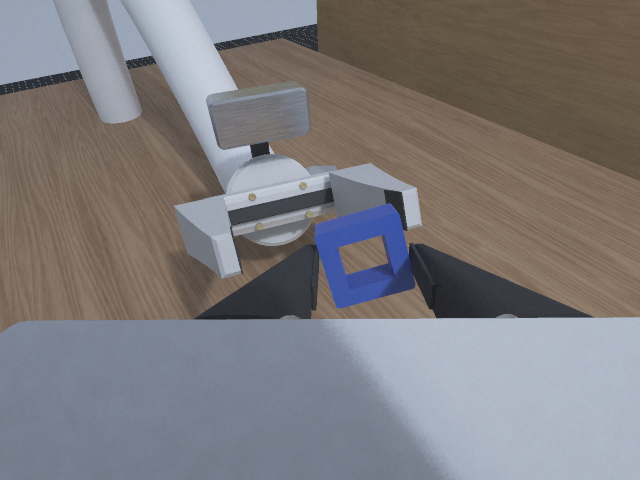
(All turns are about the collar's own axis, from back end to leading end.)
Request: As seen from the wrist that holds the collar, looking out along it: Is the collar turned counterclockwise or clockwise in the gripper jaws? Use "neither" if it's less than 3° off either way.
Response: counterclockwise
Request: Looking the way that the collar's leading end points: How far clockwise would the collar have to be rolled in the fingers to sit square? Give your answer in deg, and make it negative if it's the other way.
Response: 15
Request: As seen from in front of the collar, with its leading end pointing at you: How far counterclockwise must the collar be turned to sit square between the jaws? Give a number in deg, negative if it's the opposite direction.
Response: 15
